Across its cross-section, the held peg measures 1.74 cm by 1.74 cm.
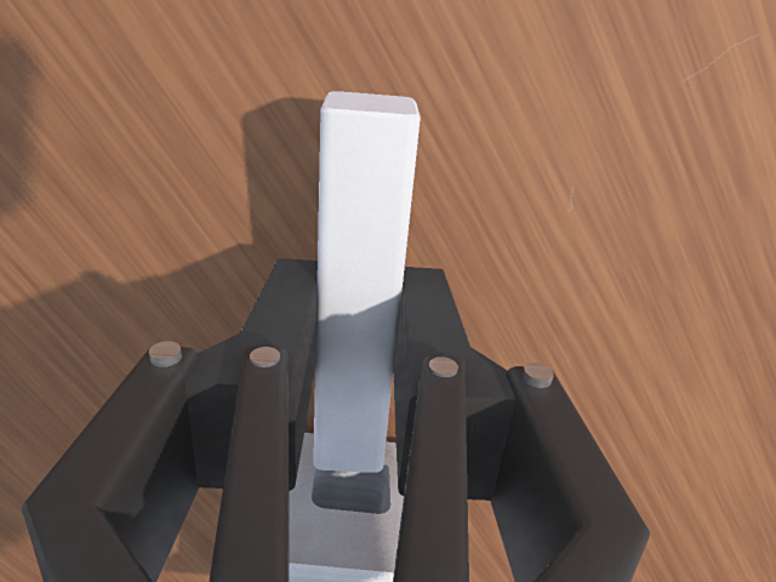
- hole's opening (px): [352, 482]
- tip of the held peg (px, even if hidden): [349, 447]
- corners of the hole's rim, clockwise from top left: [317, 453], [388, 461], [391, 515], [309, 506]
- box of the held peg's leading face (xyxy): [315, 423, 380, 472]
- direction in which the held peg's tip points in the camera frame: [-0.08, 0.87, 0.49]
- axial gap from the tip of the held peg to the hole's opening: 7.8 mm
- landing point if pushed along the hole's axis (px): [345, 470]
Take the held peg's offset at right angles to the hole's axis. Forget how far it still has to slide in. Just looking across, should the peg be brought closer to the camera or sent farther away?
closer
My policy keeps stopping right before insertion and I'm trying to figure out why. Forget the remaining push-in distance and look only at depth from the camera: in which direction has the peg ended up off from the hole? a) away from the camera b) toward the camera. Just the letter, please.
a
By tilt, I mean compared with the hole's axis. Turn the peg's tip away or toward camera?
toward
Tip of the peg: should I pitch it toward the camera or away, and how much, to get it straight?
Toward, 7.1°
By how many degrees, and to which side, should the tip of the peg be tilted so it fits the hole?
4.1° to the left
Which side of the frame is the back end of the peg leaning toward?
Left
